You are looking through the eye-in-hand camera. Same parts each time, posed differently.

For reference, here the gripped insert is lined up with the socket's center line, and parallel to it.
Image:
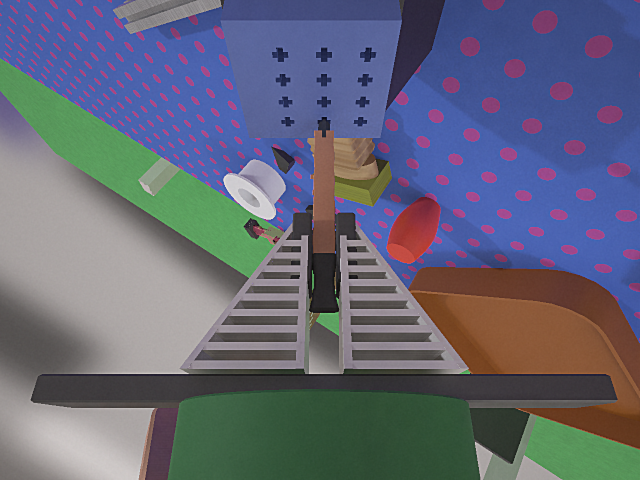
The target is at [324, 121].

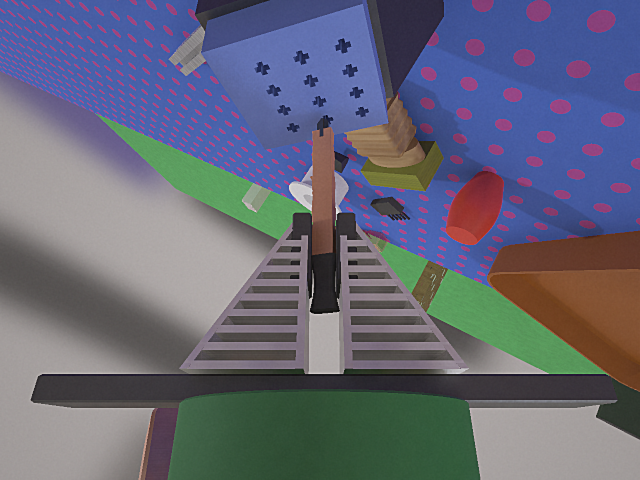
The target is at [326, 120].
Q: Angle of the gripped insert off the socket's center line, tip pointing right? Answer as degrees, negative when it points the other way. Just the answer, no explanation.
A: 0

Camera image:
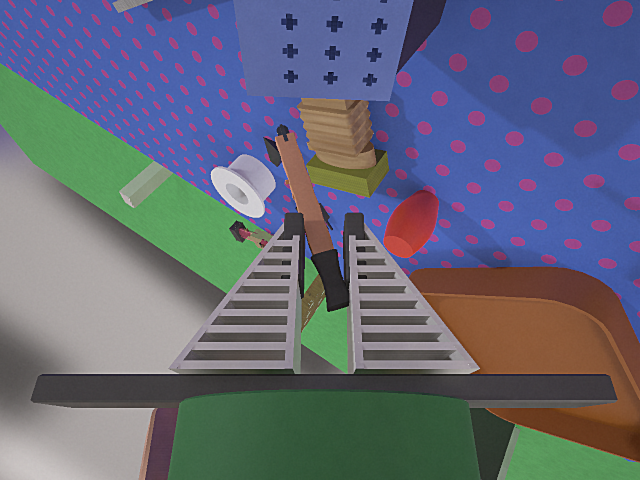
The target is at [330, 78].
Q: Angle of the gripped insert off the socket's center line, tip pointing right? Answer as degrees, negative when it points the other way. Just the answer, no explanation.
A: -17
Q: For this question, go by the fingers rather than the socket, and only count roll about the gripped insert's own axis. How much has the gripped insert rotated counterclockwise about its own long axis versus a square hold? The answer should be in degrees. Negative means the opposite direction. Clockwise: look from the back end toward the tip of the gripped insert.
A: 2

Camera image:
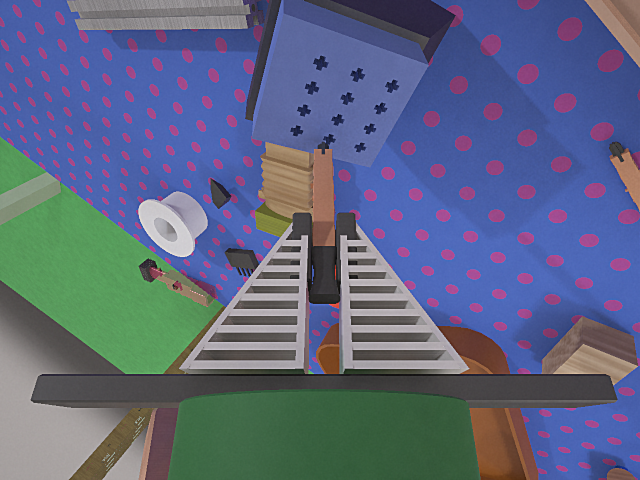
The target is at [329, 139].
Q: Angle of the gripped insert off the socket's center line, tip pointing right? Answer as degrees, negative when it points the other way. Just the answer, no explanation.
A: 3
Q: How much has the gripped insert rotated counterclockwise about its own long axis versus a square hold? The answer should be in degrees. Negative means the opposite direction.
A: 1

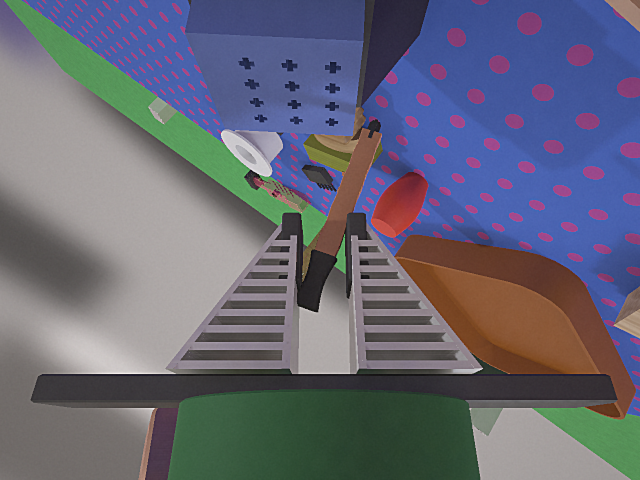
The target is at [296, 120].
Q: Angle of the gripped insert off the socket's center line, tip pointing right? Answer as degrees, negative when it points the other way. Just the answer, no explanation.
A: 16
